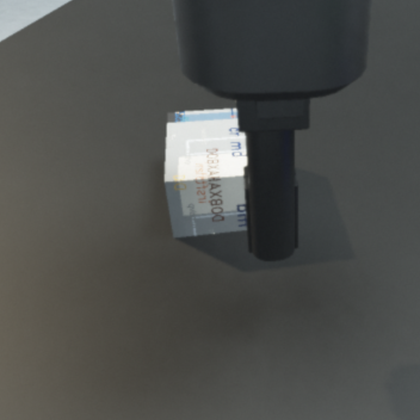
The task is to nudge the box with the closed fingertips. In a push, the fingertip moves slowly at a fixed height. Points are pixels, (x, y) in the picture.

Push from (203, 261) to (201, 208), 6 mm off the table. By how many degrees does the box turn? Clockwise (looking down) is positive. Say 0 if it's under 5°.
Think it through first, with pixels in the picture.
In the picture, it goes mostly up.
The center of mass is at (220, 167). Projected to the push's height, it's at (222, 184).
The push's line passes left of the center of mass.
Pushing up, left of the center of mass, turns it clockwise.
Answer: 14
